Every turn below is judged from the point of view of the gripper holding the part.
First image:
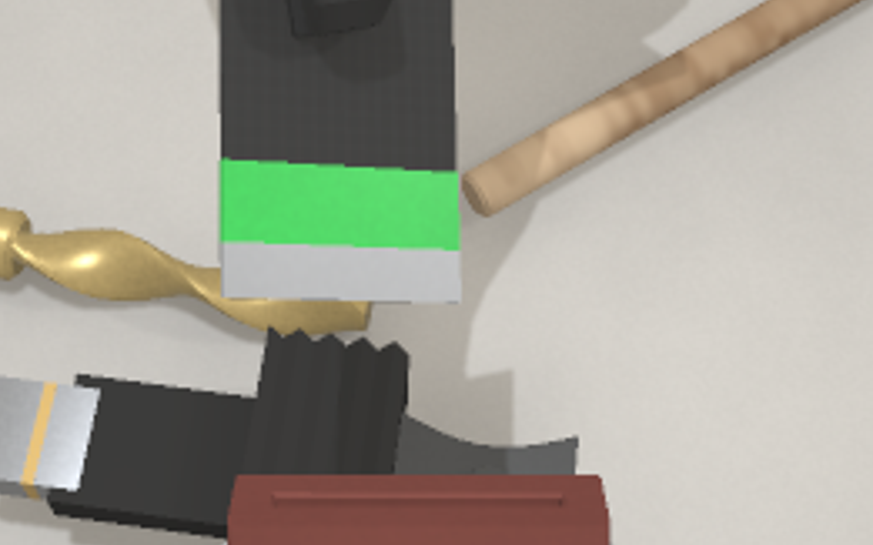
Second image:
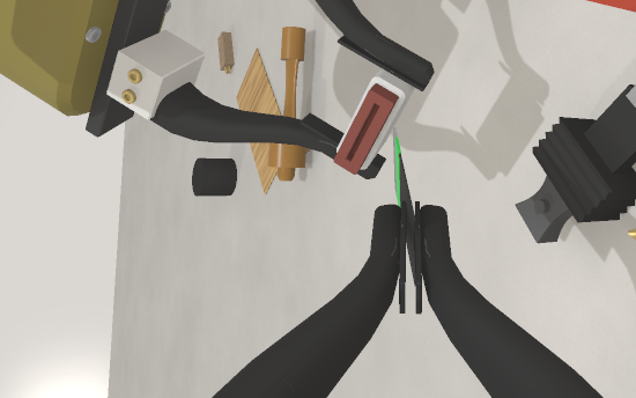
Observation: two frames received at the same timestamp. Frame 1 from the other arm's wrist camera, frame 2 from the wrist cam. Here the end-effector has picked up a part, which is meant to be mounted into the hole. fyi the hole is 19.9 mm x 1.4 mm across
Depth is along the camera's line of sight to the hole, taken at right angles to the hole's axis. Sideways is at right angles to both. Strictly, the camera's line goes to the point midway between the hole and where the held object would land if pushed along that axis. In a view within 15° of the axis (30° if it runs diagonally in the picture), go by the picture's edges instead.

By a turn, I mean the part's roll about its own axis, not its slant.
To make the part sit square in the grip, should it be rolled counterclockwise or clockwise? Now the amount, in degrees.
Clockwise, 1°
